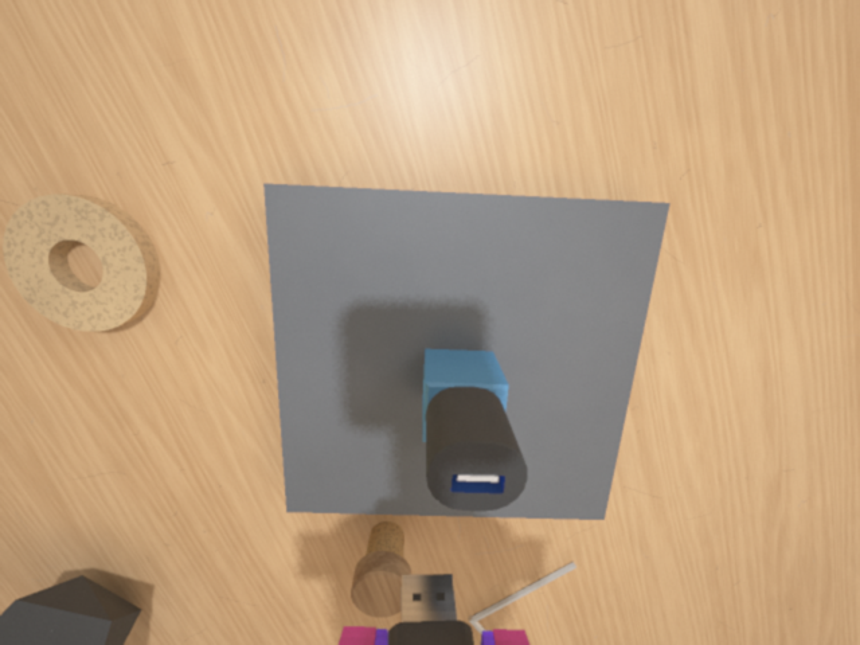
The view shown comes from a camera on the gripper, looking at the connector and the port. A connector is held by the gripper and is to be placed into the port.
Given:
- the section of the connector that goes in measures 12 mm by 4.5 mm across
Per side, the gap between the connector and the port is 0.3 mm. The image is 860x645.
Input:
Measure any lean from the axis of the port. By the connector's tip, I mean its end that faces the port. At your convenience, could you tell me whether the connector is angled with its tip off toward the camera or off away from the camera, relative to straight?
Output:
Toward

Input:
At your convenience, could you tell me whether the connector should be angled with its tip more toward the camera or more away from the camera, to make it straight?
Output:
Away

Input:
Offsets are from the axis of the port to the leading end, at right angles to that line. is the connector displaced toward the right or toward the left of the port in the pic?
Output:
toward the left

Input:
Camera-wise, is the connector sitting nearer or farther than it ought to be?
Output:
farther

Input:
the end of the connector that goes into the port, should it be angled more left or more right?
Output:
right

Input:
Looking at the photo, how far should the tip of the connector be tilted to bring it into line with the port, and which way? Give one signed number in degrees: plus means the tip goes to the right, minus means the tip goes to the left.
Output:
2°

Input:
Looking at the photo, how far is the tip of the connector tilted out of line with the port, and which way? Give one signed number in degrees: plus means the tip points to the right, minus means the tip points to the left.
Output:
-2°
